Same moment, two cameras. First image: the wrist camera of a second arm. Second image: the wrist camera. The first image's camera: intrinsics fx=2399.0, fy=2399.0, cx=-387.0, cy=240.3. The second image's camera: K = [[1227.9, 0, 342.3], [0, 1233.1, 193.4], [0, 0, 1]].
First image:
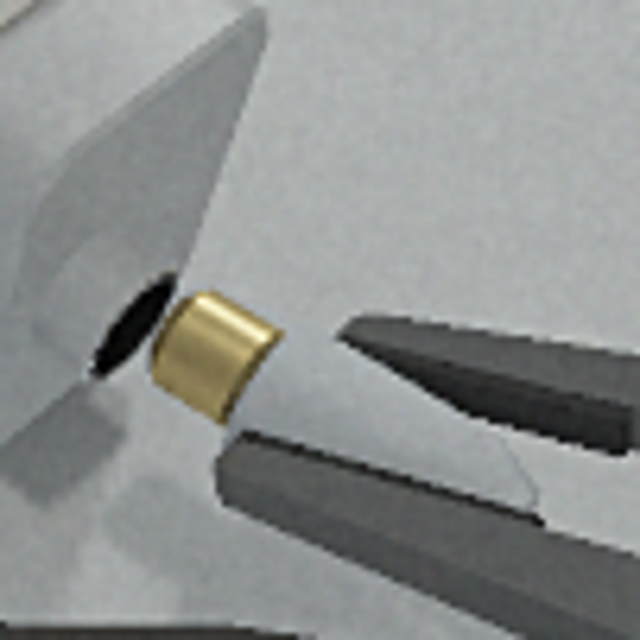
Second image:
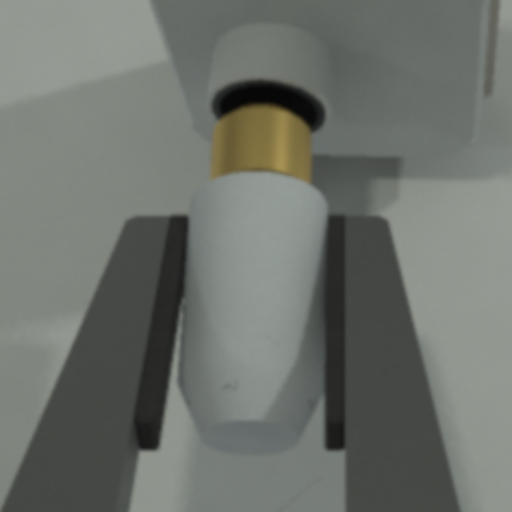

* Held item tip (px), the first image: [170, 328]
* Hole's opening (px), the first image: [133, 327]
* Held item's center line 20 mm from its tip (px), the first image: [309, 414]
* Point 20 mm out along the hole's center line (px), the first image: [260, 423]
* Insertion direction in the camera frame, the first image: [-0.69, -0.58, 0.44]
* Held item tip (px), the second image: [262, 124]
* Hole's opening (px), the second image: [268, 111]
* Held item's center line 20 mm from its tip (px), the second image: [257, 247]
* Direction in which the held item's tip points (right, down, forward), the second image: [0.00, -0.85, 0.52]
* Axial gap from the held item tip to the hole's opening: 4.7 mm
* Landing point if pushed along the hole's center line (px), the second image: [265, 96]
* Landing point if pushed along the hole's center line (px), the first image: [140, 306]
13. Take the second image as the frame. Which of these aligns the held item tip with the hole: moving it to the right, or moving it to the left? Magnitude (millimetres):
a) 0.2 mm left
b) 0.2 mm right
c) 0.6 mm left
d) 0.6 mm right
d
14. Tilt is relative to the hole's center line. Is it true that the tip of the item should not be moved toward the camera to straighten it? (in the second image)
No
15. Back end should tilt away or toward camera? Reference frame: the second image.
away
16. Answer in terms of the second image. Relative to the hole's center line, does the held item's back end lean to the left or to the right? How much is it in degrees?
Right, 3 deg
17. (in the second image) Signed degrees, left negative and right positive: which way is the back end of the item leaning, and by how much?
+3°
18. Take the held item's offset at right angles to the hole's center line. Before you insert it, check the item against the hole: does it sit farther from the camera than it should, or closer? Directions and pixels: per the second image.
Closer
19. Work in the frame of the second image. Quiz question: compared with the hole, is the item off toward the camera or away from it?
Toward it
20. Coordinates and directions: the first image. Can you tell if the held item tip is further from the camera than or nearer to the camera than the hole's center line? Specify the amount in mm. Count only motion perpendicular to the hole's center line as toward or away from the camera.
Nearer, 3.2 mm
